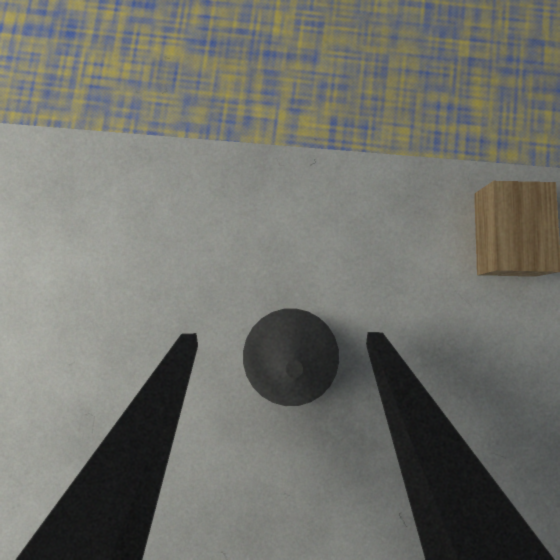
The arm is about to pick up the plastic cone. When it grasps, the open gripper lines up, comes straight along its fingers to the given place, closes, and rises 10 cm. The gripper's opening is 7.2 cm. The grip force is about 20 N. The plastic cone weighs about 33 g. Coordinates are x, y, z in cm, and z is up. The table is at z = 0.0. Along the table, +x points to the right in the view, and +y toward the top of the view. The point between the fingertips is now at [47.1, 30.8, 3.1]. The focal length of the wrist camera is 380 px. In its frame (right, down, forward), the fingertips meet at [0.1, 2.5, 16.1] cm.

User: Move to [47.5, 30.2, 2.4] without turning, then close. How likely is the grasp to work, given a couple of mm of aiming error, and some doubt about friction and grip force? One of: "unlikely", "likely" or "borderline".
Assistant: likely

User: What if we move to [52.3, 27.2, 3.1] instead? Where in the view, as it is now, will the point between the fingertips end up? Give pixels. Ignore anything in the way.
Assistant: [407, 424]

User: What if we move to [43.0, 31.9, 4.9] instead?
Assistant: [174, 308]

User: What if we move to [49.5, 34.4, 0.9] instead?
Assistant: [329, 262]
